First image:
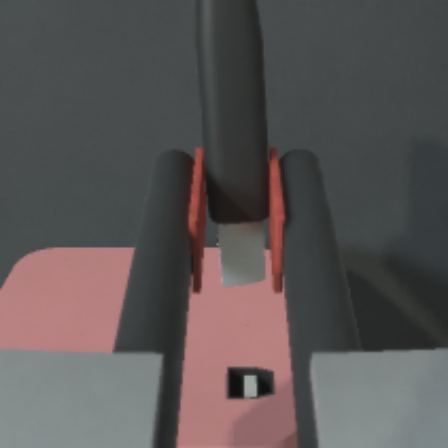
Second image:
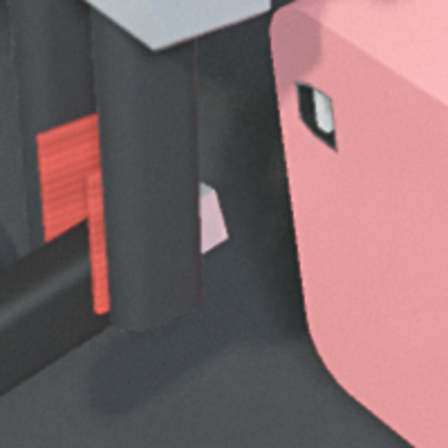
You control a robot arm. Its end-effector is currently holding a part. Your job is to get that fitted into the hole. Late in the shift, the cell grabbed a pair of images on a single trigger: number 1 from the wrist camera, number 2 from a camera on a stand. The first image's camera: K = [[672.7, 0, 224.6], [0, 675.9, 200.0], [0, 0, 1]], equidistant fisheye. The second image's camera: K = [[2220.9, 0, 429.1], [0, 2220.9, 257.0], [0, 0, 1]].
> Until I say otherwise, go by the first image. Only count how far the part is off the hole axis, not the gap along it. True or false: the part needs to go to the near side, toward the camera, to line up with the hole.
True
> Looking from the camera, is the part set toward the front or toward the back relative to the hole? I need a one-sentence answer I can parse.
It is set toward the back.
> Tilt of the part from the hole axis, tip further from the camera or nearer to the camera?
Nearer
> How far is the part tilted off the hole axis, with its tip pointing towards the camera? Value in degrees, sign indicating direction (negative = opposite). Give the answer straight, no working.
+3
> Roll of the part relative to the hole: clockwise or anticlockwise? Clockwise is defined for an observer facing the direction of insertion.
Anticlockwise
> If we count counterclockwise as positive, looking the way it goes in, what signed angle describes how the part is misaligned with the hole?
5°
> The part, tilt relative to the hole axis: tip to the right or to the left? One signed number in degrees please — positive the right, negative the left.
+3
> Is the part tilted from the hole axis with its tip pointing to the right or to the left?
Right
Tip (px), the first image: x=242, y=275
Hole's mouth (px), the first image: x=250, y=382
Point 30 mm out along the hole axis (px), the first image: x=250, y=234
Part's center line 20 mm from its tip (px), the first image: x=235, y=163
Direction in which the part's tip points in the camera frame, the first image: [0.07, 0.93, 0.35]
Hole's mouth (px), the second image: x=316, y=113
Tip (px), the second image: x=206, y=203
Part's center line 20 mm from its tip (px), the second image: x=87, y=278
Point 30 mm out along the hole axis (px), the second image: x=136, y=206
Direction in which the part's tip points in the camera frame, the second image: [0.73, -0.50, 0.46]
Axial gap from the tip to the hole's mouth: 20.2 mm
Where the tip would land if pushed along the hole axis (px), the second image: x=324, y=141
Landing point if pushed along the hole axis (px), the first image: x=243, y=368
